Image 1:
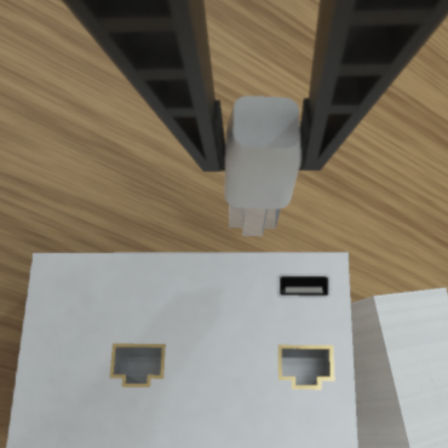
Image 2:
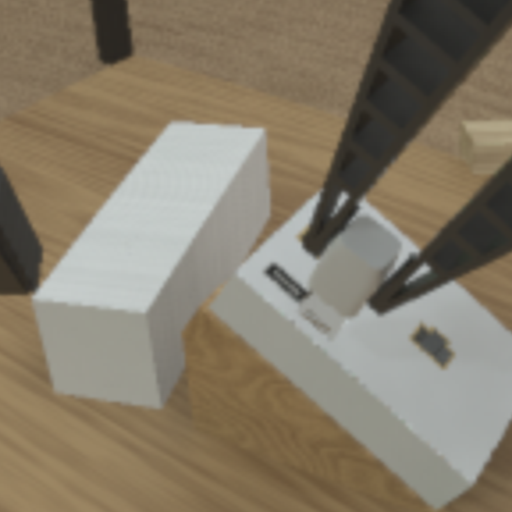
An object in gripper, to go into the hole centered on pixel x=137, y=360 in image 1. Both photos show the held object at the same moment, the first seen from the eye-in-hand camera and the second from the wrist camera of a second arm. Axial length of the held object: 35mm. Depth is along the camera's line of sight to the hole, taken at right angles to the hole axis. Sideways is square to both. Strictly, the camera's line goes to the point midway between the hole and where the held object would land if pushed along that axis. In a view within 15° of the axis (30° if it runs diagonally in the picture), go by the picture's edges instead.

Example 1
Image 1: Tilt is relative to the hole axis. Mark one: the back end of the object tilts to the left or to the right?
right
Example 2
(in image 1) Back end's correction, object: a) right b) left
b
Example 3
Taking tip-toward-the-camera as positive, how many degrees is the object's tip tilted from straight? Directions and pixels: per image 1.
4 degrees
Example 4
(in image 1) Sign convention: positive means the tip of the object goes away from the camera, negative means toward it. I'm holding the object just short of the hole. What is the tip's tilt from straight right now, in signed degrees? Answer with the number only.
-4
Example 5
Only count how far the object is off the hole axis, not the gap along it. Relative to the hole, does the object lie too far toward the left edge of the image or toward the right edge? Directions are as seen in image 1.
It lies too far toward the right edge.
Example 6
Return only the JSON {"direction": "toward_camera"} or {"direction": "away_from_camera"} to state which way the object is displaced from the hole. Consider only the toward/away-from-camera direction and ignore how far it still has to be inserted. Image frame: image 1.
{"direction": "away_from_camera"}
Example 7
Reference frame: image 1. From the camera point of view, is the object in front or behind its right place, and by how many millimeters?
Behind, 19 mm
